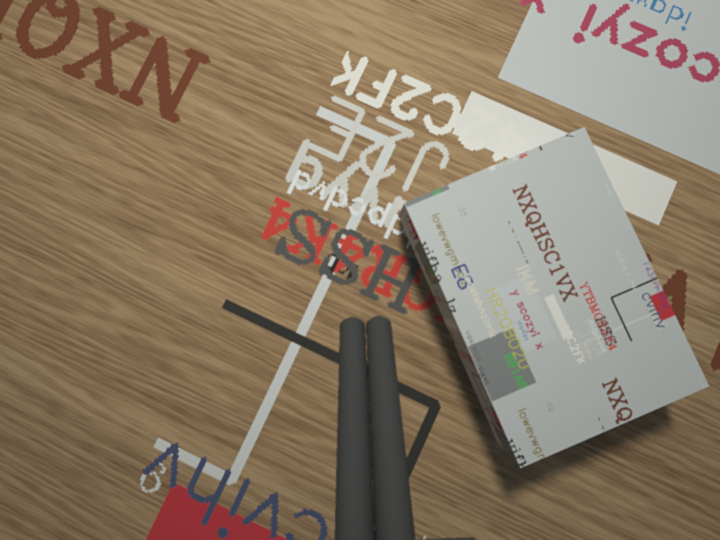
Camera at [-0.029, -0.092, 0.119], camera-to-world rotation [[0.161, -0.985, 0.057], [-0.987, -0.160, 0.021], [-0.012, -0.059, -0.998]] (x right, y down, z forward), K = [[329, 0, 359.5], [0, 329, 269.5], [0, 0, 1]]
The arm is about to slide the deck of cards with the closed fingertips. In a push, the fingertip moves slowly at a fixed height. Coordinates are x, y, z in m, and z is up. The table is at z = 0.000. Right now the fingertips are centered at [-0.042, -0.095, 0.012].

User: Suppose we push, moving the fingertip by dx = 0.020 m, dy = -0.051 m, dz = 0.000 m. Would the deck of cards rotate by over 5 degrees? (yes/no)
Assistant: no

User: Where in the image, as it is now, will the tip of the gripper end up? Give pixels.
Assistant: [530, 295]

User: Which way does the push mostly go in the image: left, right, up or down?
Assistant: right

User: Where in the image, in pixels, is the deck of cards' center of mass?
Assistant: [538, 292]

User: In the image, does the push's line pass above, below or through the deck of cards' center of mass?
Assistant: Through it
